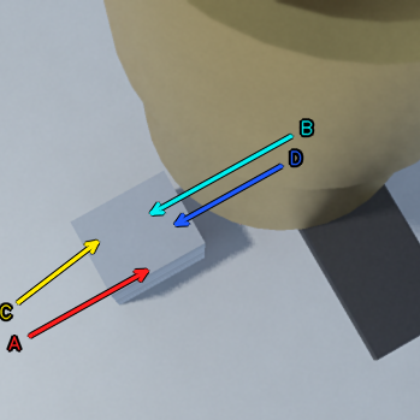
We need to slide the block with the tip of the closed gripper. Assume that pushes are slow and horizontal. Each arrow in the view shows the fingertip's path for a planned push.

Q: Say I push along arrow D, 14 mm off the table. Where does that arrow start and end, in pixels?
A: From (281, 166) to (176, 224)

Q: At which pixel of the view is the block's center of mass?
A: (140, 240)

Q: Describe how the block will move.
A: It slides along with almost no turn.
